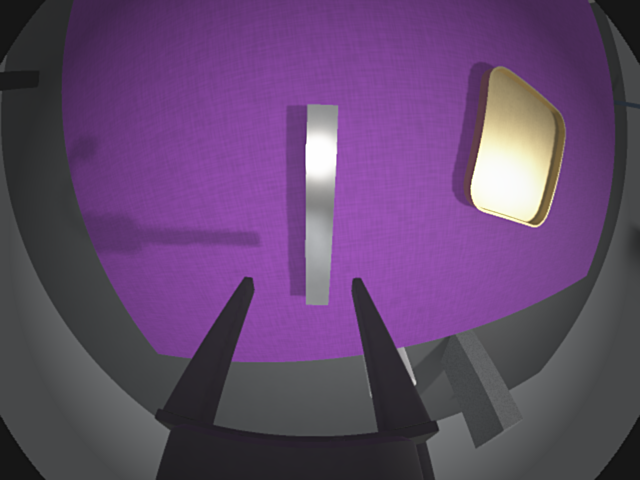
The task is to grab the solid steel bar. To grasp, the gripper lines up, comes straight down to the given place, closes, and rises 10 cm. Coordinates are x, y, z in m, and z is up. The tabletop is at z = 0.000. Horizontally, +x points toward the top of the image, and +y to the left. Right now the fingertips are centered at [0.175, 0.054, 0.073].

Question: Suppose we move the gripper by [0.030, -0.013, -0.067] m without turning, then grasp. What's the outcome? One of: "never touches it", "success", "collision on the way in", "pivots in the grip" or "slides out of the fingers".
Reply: success

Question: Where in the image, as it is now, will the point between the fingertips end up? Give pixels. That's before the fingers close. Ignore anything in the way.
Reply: [319, 216]

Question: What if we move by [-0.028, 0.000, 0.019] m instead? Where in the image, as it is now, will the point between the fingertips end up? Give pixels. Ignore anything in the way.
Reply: [302, 329]

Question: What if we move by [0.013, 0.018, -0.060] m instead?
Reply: [286, 236]

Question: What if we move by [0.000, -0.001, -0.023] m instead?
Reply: [304, 268]

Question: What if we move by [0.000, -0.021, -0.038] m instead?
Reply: [328, 259]
